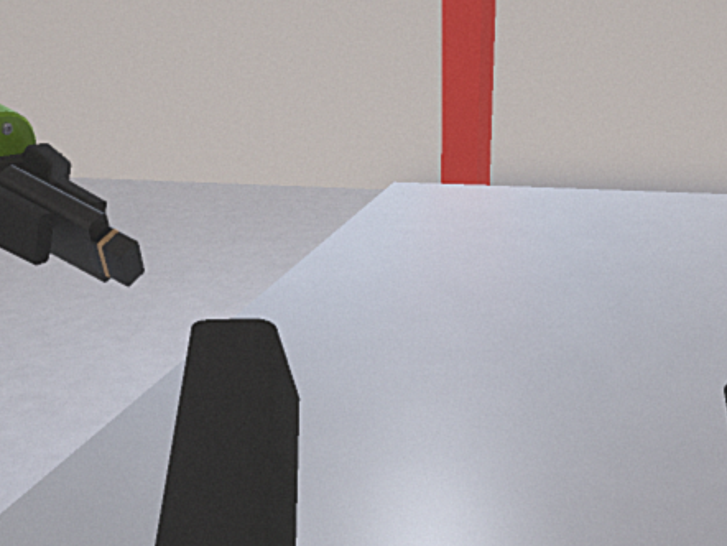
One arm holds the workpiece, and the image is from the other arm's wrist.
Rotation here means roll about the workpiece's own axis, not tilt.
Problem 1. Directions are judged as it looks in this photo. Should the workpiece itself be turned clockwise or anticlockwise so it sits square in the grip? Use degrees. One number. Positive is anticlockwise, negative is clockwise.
-28.3

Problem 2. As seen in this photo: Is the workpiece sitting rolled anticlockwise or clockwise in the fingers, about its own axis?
Anticlockwise

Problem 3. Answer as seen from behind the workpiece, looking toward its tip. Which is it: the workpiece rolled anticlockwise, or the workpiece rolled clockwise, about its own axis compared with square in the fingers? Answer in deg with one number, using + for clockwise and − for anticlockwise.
28.3

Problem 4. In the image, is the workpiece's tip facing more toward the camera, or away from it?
Toward

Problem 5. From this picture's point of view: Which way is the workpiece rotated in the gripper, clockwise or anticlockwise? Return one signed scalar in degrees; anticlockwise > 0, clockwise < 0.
28.3
